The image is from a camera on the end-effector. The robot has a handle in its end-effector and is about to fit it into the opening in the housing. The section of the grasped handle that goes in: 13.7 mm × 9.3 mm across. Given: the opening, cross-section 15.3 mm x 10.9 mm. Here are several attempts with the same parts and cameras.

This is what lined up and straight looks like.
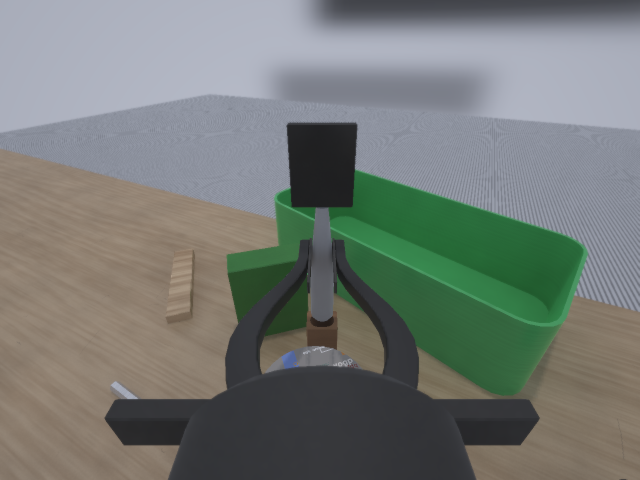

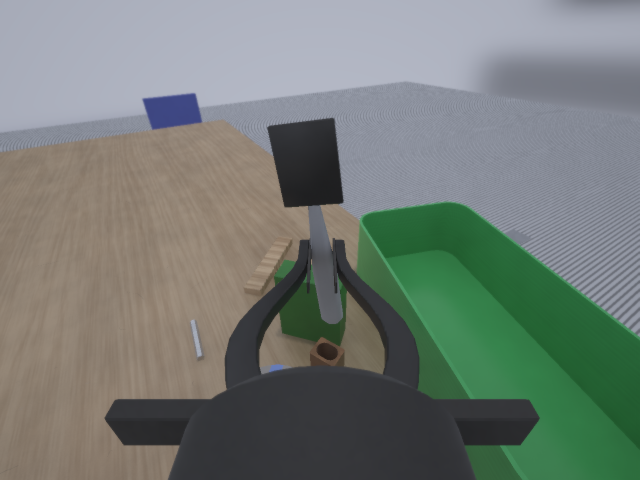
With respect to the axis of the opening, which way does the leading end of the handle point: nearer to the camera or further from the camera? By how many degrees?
5° nearer

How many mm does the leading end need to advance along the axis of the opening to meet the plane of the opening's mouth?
29.2 mm

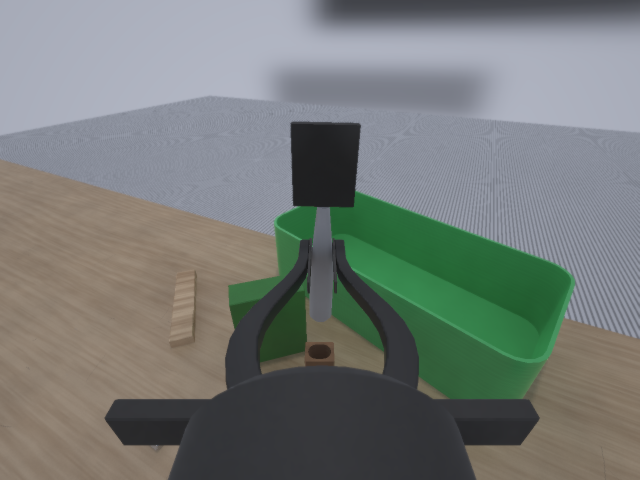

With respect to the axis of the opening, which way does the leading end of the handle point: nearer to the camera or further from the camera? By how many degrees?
1° nearer

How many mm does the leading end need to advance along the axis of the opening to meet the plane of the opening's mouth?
27.1 mm

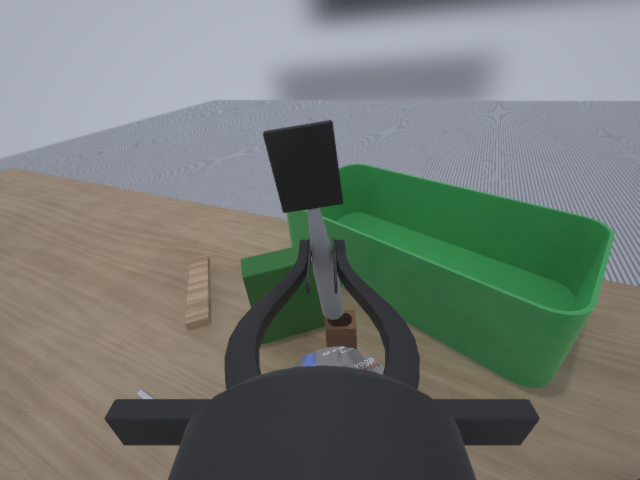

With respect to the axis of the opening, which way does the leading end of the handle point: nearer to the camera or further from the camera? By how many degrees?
0°

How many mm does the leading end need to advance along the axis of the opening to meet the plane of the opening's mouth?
0.7 mm

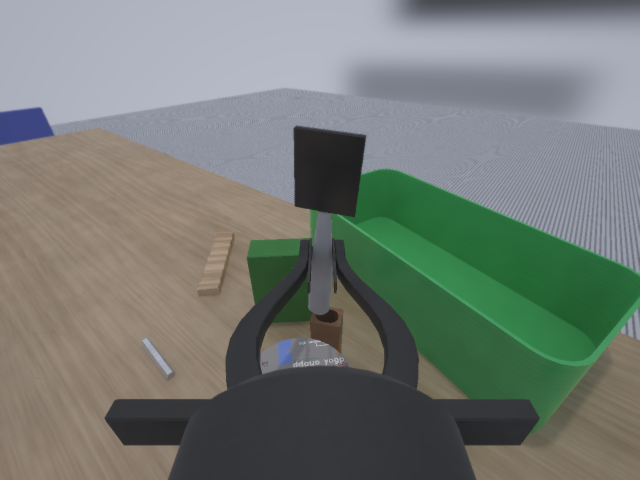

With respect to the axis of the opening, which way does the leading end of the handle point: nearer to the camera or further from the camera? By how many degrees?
6° further

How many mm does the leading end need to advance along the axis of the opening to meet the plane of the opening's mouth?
1.6 mm

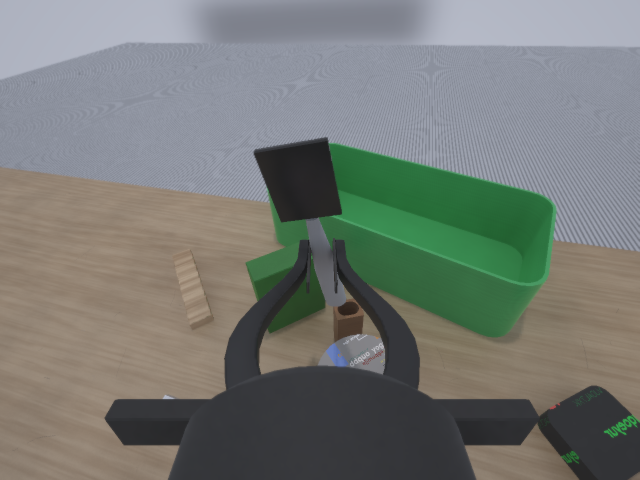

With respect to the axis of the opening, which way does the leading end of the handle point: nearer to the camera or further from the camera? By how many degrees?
4° further

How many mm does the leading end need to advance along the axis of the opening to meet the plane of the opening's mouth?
15.2 mm

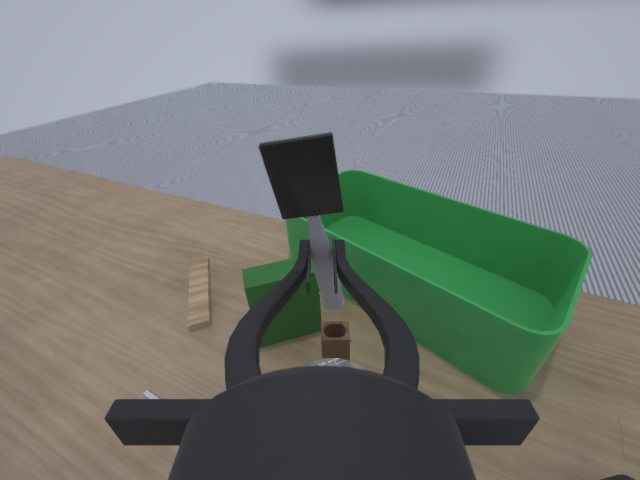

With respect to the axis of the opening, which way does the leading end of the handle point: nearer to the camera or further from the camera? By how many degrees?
8° further

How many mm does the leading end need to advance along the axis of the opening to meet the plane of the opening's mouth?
17.5 mm

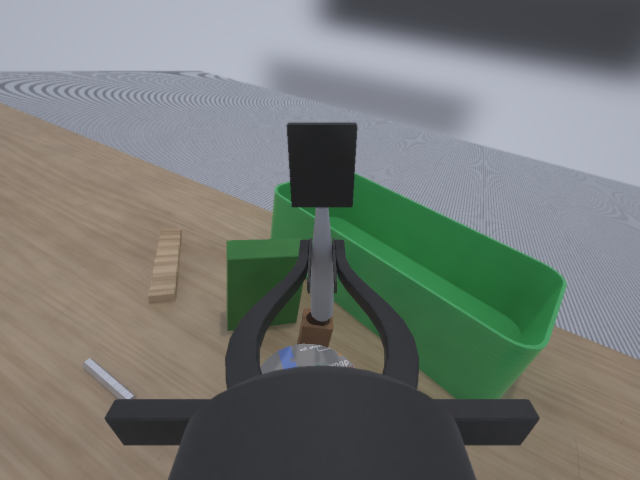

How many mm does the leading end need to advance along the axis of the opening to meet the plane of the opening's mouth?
1.5 mm
